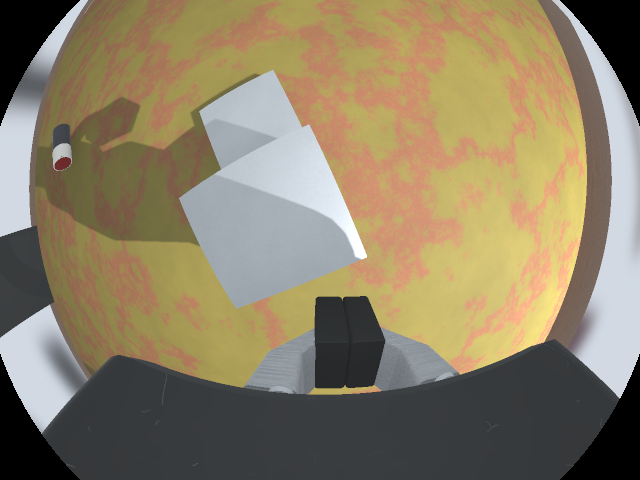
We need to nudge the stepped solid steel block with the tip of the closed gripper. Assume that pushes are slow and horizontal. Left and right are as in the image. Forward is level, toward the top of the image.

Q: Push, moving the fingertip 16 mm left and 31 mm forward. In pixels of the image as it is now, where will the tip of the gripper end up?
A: [302, 254]

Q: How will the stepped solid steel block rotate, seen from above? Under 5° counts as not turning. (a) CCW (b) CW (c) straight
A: c
